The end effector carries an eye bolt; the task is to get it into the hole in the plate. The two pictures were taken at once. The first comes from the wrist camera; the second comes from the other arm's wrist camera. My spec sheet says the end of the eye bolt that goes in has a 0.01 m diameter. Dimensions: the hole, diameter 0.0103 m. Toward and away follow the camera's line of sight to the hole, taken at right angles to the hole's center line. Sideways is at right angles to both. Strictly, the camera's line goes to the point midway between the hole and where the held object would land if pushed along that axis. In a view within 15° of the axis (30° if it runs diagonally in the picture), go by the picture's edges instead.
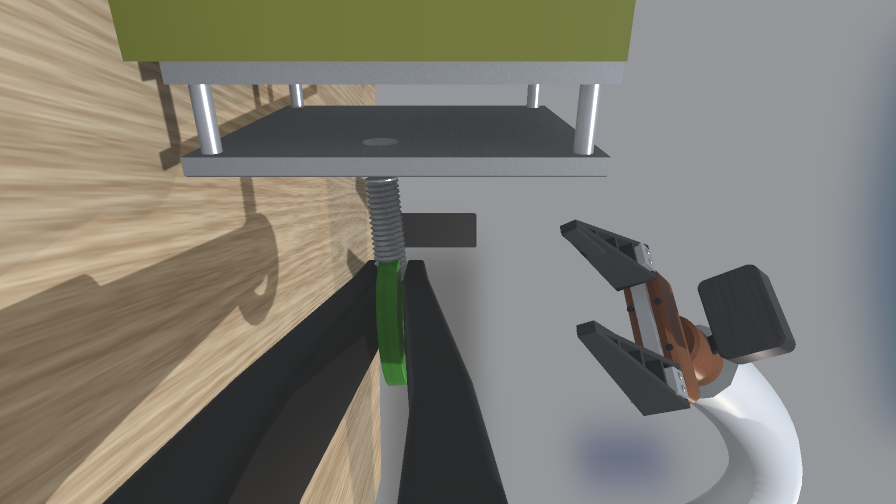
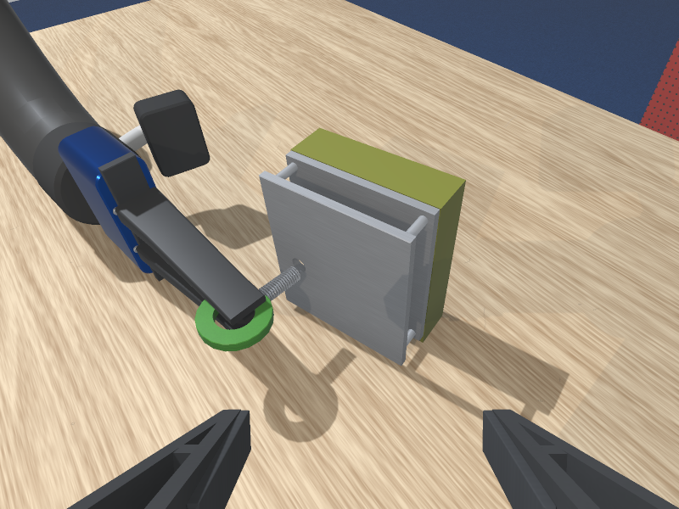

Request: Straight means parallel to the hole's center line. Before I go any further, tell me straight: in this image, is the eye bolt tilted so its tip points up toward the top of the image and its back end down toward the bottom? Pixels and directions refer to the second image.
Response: No
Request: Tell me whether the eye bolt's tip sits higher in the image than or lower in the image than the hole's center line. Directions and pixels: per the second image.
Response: Lower
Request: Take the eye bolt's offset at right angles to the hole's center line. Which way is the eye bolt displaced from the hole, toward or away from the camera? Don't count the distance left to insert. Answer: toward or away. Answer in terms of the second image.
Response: toward
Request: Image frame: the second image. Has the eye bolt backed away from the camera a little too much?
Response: No
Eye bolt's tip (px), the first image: [381, 177]
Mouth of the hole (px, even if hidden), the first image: [381, 159]
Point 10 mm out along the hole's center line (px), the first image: [383, 193]
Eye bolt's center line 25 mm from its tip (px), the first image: [390, 259]
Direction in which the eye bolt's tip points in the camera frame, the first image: [-0.07, -0.95, -0.30]
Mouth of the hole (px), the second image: [298, 265]
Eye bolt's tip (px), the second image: [295, 273]
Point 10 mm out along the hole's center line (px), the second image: [288, 275]
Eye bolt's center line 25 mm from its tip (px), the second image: [263, 296]
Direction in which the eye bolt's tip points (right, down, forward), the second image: [0.68, -0.51, 0.52]
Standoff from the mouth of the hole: 5.7 mm
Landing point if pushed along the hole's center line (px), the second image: [301, 267]
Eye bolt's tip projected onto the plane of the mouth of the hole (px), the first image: [380, 157]
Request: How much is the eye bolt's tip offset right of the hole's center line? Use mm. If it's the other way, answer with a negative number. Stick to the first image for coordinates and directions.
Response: -0.3
